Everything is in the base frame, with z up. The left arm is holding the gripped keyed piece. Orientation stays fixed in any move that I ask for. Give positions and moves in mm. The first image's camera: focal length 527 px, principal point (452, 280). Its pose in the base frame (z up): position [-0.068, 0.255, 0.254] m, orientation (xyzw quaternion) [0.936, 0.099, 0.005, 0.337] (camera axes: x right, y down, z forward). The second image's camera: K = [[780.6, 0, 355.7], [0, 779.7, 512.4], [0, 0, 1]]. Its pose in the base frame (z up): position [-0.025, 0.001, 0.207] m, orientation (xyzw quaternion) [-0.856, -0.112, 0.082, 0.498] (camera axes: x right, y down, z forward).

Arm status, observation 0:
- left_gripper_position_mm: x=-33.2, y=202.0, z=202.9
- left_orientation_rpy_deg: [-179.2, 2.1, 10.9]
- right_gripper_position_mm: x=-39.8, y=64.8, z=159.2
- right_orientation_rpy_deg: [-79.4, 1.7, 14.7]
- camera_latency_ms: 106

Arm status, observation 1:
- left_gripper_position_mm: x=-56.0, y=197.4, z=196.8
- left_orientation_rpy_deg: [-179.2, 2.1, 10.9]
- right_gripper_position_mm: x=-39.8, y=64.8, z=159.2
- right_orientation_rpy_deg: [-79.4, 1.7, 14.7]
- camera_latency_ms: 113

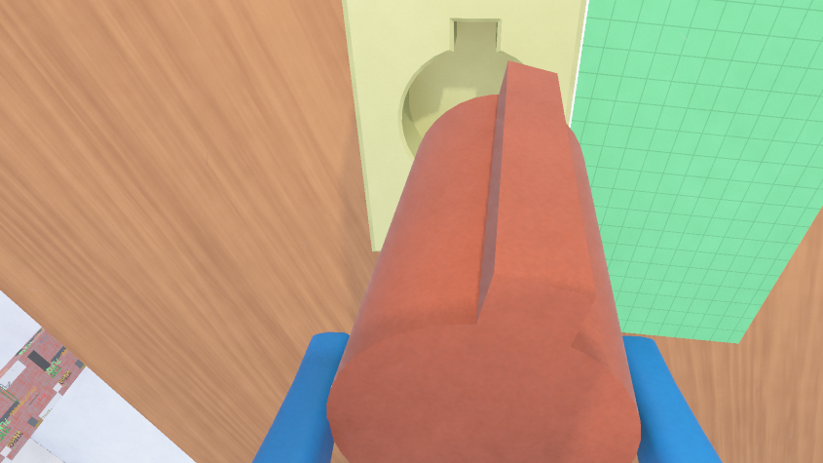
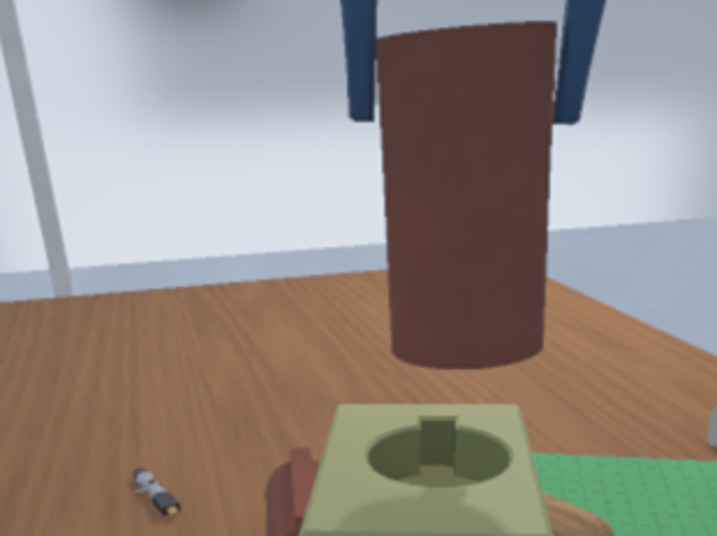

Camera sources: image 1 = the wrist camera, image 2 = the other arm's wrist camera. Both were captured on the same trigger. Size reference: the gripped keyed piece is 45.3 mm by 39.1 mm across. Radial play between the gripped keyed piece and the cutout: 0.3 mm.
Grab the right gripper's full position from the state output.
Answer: x=-39.8, y=64.8, z=159.2
